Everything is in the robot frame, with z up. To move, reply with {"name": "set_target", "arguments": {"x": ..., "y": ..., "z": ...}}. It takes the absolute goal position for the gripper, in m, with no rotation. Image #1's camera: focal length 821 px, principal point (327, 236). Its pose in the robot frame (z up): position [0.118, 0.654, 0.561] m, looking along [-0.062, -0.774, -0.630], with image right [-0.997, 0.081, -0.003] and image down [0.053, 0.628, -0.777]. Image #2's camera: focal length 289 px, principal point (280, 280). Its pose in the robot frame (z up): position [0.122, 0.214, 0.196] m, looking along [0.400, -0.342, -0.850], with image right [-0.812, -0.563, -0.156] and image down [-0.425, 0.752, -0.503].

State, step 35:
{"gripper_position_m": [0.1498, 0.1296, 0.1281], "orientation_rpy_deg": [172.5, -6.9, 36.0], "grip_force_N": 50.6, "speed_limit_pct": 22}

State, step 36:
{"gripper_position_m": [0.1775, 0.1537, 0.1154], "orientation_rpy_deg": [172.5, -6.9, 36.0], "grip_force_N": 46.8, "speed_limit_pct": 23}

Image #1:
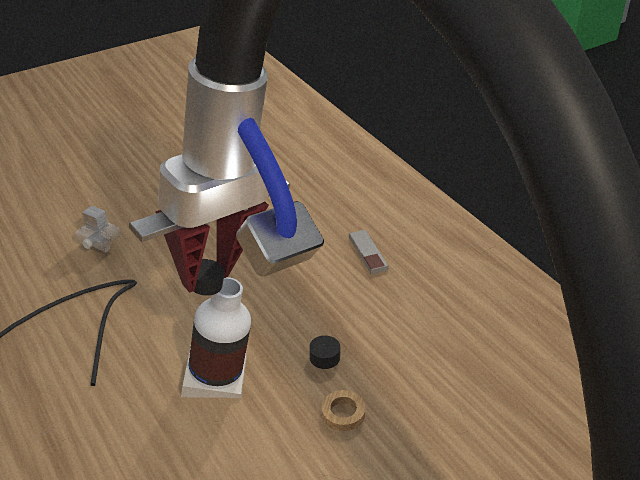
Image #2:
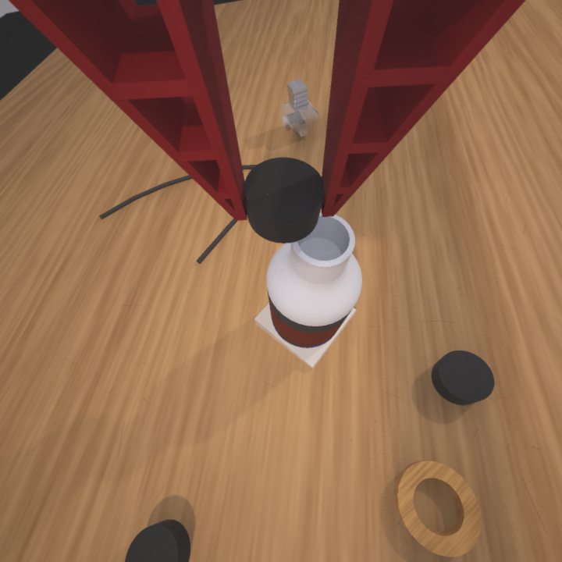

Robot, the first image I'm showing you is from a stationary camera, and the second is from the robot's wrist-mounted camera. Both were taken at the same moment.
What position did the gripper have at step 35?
[0.1498, 0.1296, 0.1281]

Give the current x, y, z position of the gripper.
[0.1775, 0.1537, 0.1154]
